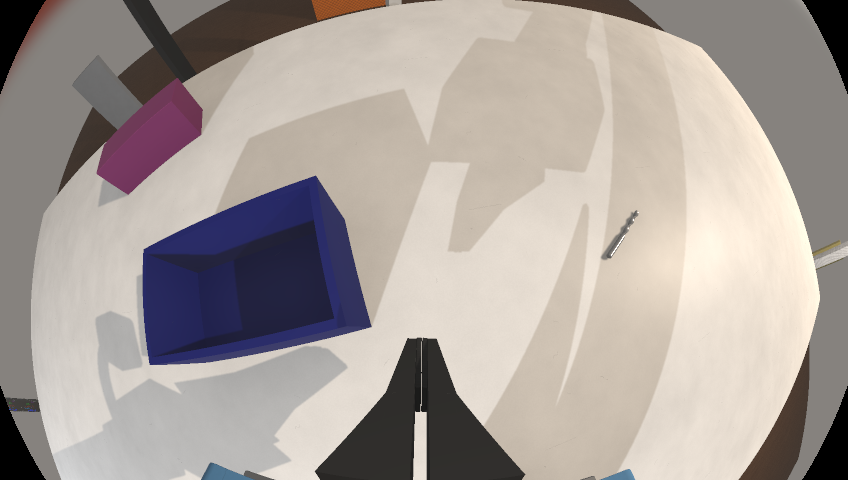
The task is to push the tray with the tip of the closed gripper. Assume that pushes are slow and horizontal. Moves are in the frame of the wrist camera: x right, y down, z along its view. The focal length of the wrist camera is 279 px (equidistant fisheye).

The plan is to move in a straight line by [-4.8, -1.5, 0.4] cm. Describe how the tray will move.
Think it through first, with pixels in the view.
The push goes from [421, 350] to [316, 312].
In the view, it goes mostly left.
The center of mass is at [248, 291]. Projected to the push's height, it's at [234, 287].
The push's line passes through the center of mass.
Pushing left, through the center of mass, slides it with almost no turn.
Answer: It slides along with almost no turn.

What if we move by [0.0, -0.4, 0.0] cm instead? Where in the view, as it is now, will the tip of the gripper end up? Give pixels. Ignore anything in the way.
[421, 341]

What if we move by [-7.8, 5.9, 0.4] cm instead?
[283, 429]
